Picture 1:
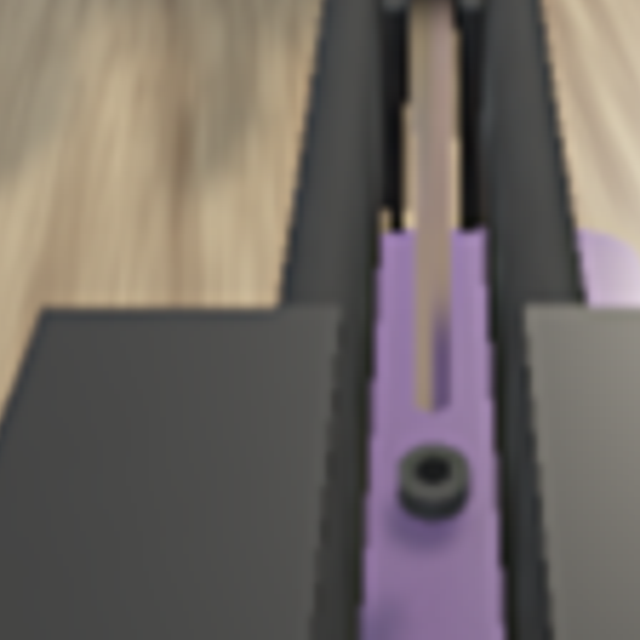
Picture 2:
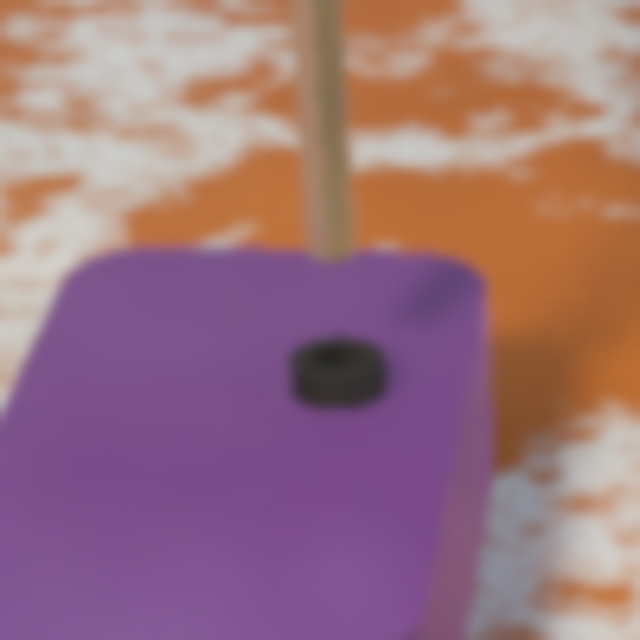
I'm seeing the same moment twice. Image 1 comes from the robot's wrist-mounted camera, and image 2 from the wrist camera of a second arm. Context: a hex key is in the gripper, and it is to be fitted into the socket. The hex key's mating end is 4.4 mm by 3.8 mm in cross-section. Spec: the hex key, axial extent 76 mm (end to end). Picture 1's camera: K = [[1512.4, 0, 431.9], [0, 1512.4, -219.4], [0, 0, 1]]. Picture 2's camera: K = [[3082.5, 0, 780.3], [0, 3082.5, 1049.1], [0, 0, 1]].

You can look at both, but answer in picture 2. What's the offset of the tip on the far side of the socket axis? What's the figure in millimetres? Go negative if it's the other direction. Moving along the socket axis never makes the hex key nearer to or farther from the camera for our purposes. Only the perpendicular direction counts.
0
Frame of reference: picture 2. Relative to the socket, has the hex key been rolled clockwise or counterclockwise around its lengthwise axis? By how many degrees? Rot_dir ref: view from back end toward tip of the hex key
Can't tell exactly from this view: probably between 8 deg clockwise and 35 deg counterclockwise. A closer look or another angle would help.
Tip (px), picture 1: (432, 401)
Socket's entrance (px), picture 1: (433, 470)
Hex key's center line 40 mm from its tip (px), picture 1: (432, 63)
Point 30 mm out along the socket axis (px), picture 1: (433, 231)
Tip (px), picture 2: (332, 254)
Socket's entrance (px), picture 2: (337, 356)
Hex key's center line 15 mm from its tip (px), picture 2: (320, 74)
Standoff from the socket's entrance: 9 mm
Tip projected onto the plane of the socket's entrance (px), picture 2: (338, 357)
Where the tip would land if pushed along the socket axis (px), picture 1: (432, 469)
